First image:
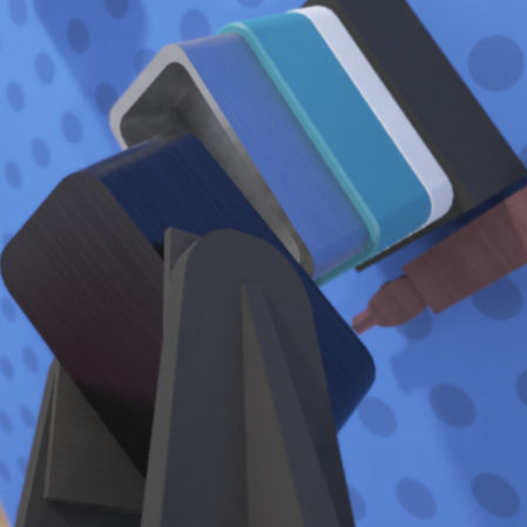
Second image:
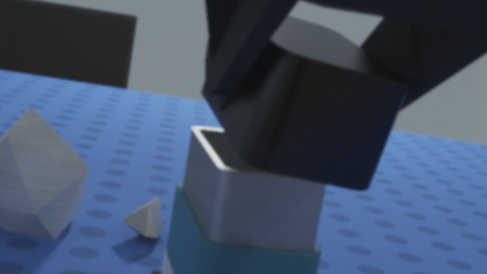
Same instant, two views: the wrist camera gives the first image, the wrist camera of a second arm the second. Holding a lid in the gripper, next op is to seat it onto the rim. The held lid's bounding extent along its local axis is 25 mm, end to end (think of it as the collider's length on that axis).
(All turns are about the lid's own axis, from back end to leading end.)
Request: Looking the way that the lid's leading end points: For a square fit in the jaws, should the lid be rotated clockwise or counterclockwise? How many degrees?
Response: Clockwise, 3°

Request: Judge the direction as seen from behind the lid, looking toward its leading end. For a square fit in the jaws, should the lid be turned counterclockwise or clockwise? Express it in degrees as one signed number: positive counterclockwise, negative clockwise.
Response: -3

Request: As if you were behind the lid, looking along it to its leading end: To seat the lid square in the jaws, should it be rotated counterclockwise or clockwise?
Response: Clockwise

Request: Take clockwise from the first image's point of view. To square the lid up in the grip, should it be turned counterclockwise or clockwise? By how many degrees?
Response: Clockwise, 3°
